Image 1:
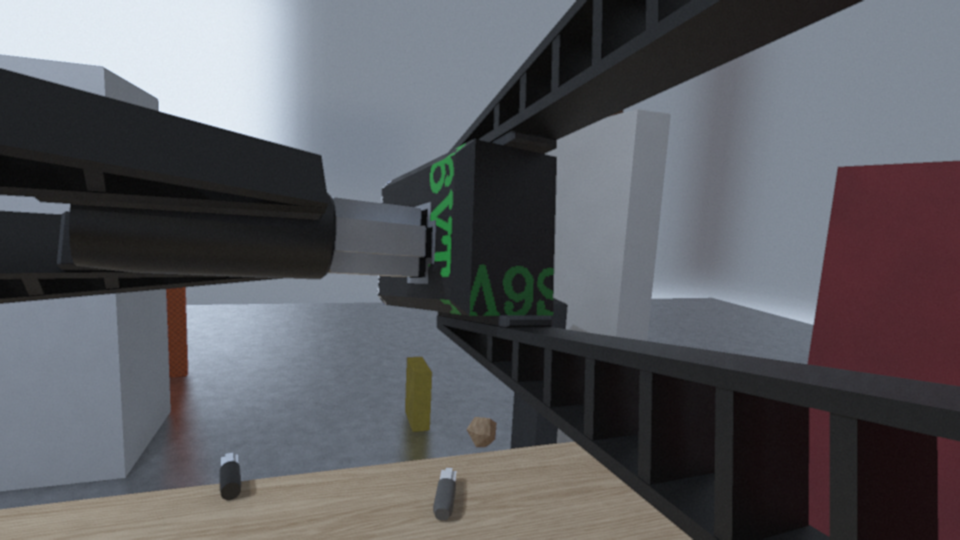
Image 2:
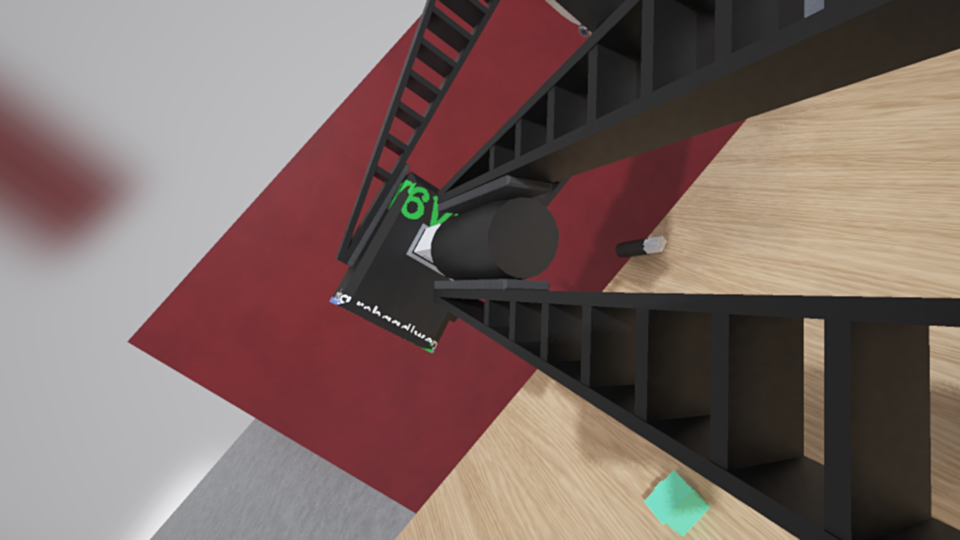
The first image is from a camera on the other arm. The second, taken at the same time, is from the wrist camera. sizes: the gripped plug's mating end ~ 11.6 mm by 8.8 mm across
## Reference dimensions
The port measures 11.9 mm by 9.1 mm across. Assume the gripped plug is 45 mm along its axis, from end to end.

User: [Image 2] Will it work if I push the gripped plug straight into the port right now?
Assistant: Yes. It's lined up and straight, so push it straight in.
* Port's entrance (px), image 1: (418, 244)
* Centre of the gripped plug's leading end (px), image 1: (412, 243)
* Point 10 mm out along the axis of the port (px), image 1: (363, 239)
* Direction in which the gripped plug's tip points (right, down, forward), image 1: [0.86, 0.05, 0.52]
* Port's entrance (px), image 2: (438, 252)
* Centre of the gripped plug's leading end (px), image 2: (439, 251)
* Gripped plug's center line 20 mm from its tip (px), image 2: (468, 247)
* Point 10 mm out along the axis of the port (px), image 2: (451, 250)
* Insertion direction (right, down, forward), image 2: [-0.38, 0.02, 0.92]
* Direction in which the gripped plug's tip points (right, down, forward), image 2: [-0.38, 0.02, 0.92]
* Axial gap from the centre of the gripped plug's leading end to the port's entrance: 1.2 mm
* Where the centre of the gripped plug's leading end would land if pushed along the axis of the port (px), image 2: (438, 252)
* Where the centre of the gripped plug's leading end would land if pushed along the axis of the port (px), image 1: (419, 244)
